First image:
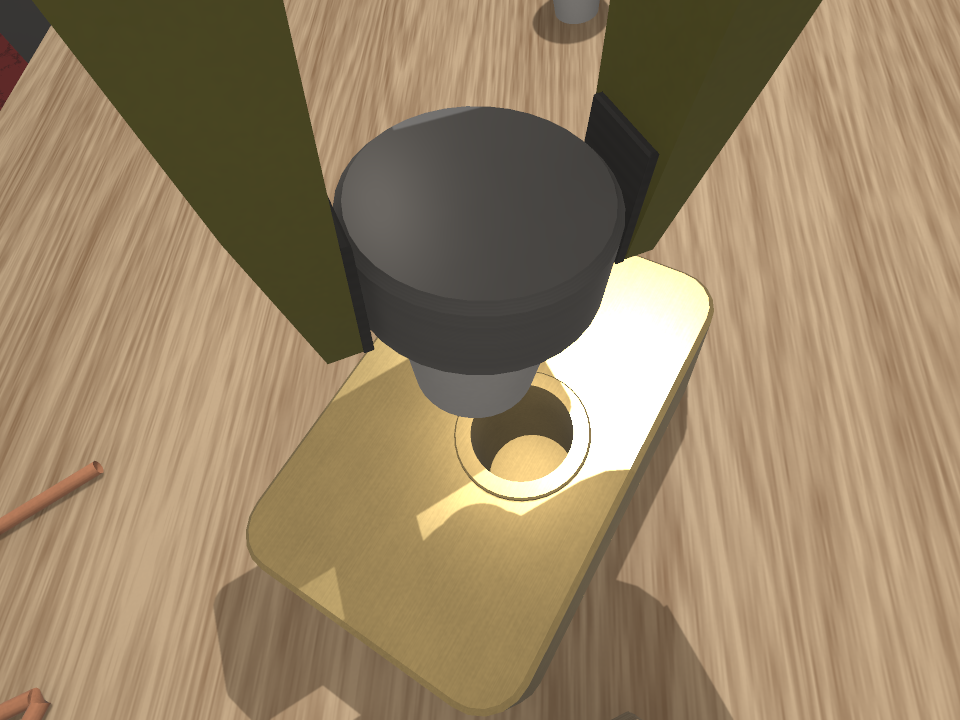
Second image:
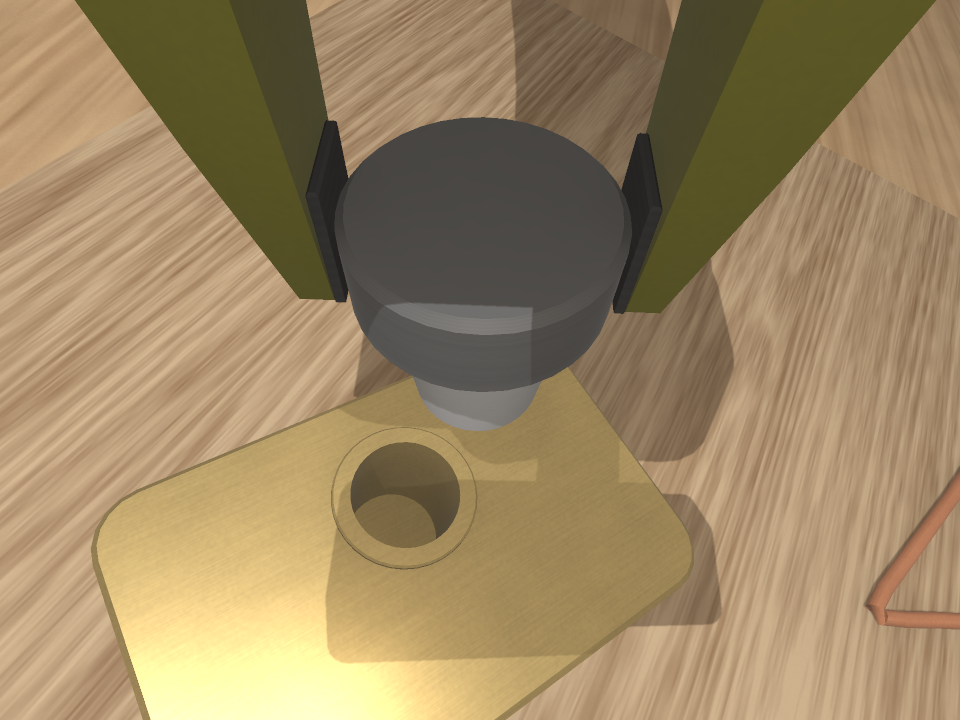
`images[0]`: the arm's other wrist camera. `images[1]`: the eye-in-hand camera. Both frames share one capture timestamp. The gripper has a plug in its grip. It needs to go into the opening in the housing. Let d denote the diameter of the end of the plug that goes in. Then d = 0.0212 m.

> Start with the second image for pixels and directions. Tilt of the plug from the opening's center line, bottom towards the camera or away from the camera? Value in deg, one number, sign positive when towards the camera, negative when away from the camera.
-3
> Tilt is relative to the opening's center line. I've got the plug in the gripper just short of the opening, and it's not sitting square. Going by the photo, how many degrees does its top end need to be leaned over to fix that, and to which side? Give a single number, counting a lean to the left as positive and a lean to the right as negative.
-10°
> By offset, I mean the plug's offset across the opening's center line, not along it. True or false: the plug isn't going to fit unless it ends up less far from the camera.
True
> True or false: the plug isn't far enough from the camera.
False
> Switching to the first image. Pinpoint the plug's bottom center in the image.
[474, 364]
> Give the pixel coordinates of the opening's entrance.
[521, 431]
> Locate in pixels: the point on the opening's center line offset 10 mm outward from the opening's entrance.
[517, 413]
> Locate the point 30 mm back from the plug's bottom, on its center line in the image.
[479, 214]
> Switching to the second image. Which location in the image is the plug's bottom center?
[477, 376]
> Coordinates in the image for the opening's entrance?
[406, 492]
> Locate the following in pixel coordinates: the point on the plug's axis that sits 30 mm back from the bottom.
[483, 227]
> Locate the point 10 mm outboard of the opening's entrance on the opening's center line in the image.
[412, 474]
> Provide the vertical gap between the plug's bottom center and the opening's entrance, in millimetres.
42 mm
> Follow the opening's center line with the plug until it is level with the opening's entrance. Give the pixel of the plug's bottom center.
[433, 480]
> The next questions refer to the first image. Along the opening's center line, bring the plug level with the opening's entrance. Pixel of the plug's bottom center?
[505, 455]
